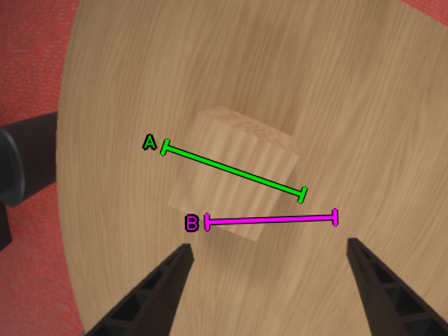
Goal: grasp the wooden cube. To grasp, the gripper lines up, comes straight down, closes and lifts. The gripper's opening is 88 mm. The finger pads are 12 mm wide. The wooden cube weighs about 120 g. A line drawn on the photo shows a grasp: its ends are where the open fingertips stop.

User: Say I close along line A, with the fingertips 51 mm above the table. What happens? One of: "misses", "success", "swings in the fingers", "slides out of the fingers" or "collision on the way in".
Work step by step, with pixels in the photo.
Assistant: Open fingertips: [165, 146] and [302, 194]
Way in: clear.
The fingers overlap it by 8 mm from their tips.
Width at the pads: 59 mm
Once gripped, the pads press on it head-on.
Weight: about 120 g
Center of mass: [236, 166], 5 mm horizontally from the middle of where it's gripped
The pads can hold that.
Answer: success
